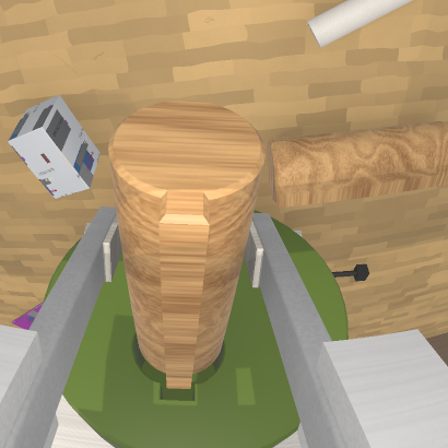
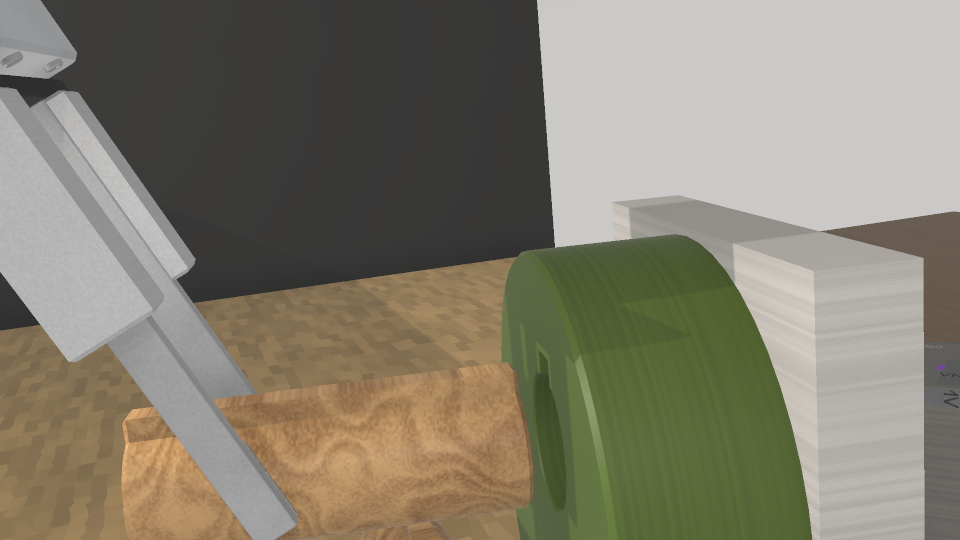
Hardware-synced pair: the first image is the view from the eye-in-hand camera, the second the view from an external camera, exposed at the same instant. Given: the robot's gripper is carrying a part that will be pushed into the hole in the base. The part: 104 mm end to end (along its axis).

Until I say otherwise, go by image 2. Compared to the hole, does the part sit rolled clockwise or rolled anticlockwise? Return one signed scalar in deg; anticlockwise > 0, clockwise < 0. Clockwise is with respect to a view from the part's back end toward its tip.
0

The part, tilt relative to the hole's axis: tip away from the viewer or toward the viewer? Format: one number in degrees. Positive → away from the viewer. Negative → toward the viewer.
0

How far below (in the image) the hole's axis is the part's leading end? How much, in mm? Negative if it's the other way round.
-0.2
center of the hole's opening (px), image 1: (178, 345)
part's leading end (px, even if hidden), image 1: (180, 338)
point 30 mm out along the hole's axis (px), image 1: (179, 315)
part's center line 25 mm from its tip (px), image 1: (181, 311)
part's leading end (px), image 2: (520, 444)
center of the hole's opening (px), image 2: (548, 441)
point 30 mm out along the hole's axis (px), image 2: (443, 455)
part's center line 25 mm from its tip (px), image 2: (432, 456)
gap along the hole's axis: 7.8 mm
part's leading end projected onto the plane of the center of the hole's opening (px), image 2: (548, 440)
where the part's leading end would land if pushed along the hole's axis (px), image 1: (180, 345)
